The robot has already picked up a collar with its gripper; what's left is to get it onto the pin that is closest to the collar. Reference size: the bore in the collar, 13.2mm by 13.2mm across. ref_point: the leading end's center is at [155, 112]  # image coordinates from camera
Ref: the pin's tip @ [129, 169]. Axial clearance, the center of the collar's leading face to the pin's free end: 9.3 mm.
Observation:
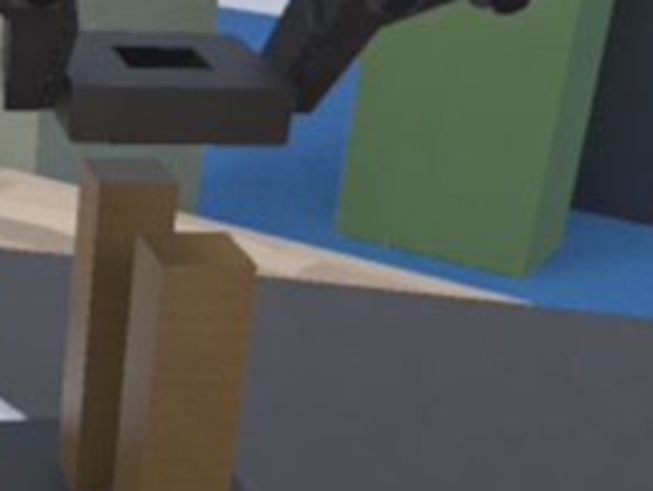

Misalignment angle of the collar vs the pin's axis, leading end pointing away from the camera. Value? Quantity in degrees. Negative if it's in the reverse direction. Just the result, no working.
2
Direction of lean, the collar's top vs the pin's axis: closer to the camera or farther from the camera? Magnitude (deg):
closer, 2°
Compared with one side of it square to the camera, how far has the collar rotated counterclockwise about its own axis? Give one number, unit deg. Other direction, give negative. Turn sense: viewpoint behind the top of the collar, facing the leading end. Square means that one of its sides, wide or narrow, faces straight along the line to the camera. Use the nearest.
15
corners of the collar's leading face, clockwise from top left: [35, 81], [228, 84], [291, 147], [69, 144]
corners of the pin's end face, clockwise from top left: [80, 157], [157, 157], [179, 181], [99, 182]
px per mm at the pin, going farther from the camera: 1.9
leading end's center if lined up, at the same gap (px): [134, 111]
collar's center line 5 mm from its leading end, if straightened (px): [158, 80]
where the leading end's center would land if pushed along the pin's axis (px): [149, 170]
